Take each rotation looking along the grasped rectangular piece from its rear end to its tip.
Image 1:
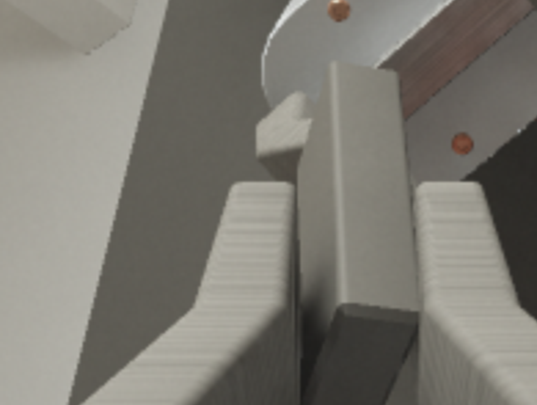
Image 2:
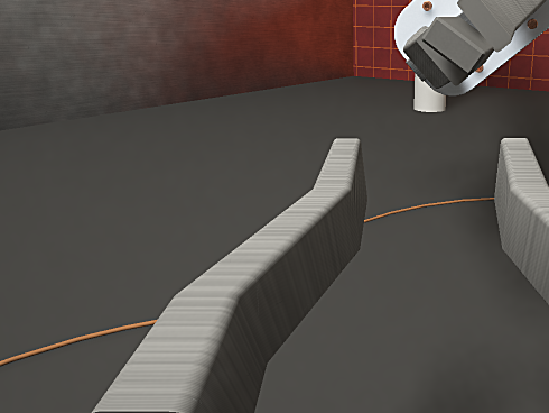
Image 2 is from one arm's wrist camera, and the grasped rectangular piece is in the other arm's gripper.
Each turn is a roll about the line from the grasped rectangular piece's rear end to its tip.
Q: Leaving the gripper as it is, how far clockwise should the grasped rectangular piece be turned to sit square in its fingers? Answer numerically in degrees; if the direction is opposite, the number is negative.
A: -14
